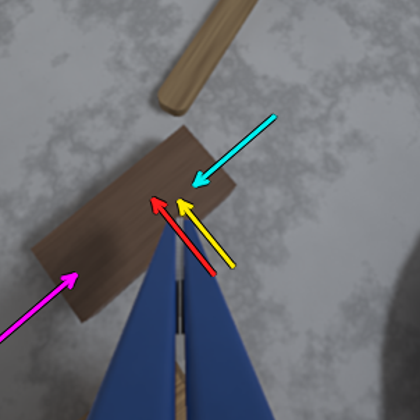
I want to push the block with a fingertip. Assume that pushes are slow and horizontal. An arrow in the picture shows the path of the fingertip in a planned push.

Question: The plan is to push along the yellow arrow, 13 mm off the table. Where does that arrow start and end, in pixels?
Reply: From (232, 266) to (179, 201)

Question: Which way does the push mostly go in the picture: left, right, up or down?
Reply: up

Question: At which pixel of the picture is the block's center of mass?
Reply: (140, 219)

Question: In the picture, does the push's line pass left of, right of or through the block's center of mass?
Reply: Right of it

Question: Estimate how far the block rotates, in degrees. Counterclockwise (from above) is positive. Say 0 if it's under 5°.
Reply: 21
